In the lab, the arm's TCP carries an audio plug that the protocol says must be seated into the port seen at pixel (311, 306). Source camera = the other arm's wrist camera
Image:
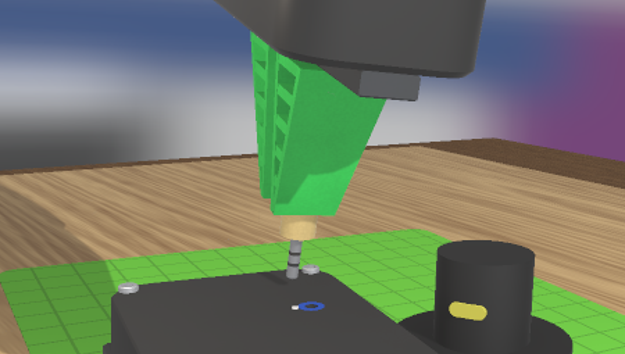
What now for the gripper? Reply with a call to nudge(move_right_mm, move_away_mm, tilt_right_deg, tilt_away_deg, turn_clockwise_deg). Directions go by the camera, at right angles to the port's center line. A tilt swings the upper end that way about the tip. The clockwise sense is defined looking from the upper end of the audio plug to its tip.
nudge(5.8, -17.5, -5, 6, 0)
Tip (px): (291, 277)
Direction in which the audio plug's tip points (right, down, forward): [-0.17, 0.96, 0.21]
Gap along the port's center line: 3.2 mm
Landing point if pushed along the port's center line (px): (291, 287)
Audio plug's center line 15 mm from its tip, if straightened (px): (292, 229)
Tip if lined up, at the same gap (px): (311, 295)
